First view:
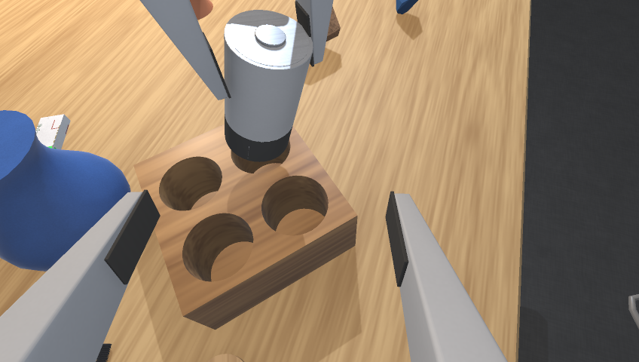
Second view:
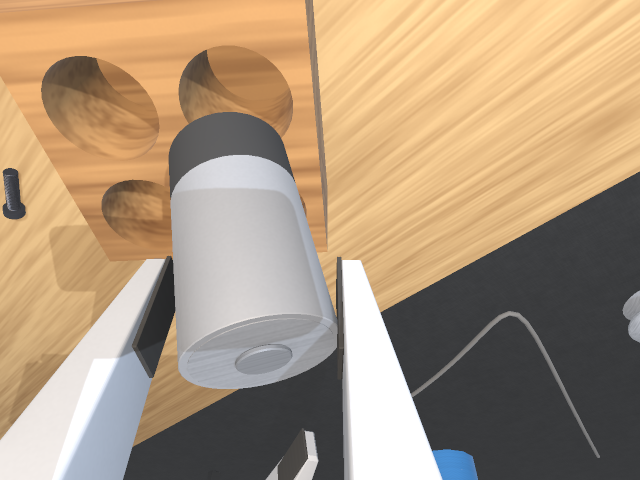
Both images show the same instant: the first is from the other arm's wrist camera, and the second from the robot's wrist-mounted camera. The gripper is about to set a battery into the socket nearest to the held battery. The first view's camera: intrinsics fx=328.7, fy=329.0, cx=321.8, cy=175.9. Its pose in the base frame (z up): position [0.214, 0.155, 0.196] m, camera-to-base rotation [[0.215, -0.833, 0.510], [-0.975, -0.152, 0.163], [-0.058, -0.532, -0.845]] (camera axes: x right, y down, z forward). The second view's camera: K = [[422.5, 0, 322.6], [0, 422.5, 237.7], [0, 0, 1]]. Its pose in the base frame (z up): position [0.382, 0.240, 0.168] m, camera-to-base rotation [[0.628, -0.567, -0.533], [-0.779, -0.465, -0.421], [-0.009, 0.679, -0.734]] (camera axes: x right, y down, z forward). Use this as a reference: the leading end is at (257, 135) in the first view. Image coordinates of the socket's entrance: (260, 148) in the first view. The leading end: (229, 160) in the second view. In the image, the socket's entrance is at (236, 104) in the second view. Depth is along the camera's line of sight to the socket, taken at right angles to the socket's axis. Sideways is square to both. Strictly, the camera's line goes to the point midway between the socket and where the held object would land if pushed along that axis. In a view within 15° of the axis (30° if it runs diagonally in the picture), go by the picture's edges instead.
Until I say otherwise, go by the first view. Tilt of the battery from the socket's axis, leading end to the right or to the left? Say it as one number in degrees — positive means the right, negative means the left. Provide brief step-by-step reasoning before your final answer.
Leading end at (257, 135)
50 mm back along its center line: (267, 60)
If it were straight, that would be at (229, 55)
The difference has a component of 34.0 px to the right
At about 2.52 px/mm, that's 34.0 / 2.52 = 13.5 mm
Its tail end leans asin(13.5 / 50) = 16° that way, so its leading end points to the left
Answer: -16
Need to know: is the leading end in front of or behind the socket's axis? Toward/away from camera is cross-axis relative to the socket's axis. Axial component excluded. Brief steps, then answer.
The first view: leading end at (257, 135), socket at (260, 148)
The second view: leading end at (229, 160), socket at (236, 104)
Let g be the gap along the axis, d the offset away from the first view's camera, and s the offset to the right in the first view
s ≈ 0.7 mm
In the first view it looks 6.8 mm out along the axis: 0.63 g + 0.77 d = 6.8
In the second view it looks 15.3 mm out along the axis: 0.46 g - 0.83 d - 0.3 s = 15.3
Solving: g = 20.1 mm, d = -7.6 mm
Answer: in front
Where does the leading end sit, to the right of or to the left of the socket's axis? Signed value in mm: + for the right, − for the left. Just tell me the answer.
0.7
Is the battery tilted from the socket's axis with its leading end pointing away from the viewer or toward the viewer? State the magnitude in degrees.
away, 8 deg
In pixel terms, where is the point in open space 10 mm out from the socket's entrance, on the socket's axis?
(256, 137)
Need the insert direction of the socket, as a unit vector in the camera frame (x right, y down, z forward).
[0.06, 0.53, 0.84]
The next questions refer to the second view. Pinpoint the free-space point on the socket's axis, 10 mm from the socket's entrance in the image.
(231, 119)
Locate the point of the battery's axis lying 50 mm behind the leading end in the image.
(255, 309)
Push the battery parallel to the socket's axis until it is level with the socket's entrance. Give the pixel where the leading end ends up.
(239, 126)
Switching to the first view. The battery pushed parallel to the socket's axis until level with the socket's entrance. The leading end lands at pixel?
(265, 157)
